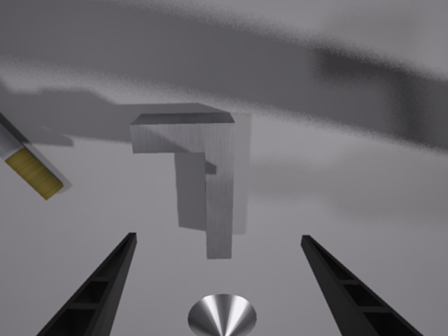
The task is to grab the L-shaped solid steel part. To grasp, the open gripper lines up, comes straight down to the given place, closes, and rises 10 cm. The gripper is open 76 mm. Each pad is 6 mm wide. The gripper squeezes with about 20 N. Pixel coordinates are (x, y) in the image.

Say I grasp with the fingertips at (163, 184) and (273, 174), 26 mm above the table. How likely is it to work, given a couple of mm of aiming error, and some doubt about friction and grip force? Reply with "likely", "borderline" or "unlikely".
likely
